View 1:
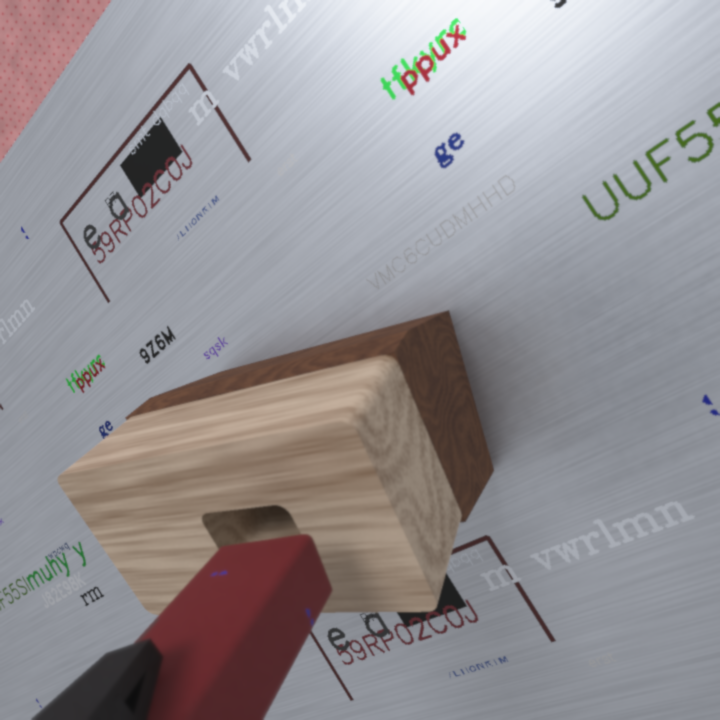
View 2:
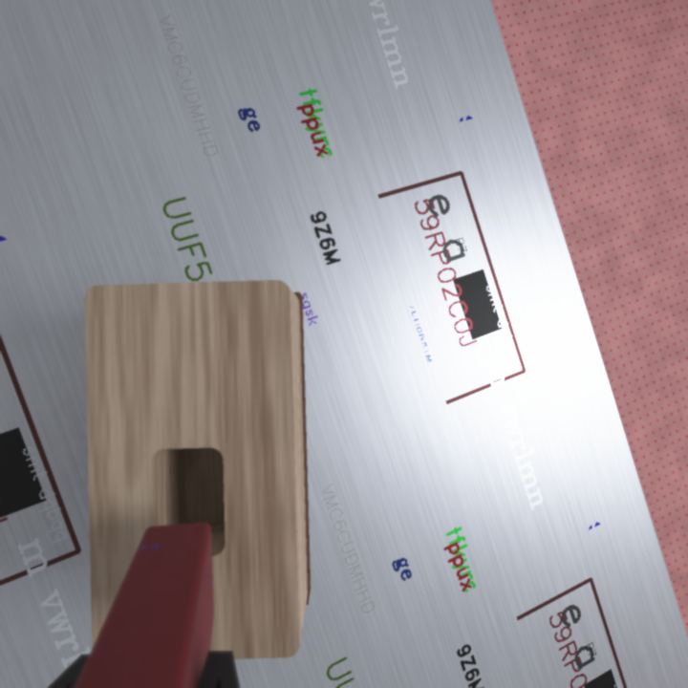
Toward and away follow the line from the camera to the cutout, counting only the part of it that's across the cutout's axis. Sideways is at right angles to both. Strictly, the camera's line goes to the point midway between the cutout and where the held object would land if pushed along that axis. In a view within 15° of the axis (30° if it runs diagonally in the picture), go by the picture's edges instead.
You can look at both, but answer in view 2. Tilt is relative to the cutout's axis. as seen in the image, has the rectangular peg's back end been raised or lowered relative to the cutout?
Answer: it's been lowered.
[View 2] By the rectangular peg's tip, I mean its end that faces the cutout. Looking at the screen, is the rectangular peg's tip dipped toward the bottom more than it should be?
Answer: No
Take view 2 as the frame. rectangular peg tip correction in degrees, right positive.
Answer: 10
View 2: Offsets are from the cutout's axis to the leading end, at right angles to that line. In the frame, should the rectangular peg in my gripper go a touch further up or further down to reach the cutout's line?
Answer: up
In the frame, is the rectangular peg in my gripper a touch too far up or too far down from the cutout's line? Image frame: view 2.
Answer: down
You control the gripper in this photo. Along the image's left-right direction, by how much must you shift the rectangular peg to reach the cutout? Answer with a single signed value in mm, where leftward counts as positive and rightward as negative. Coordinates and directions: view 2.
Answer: +2 mm
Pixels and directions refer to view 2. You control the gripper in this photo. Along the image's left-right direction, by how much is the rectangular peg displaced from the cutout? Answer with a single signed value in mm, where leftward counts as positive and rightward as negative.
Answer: -2 mm
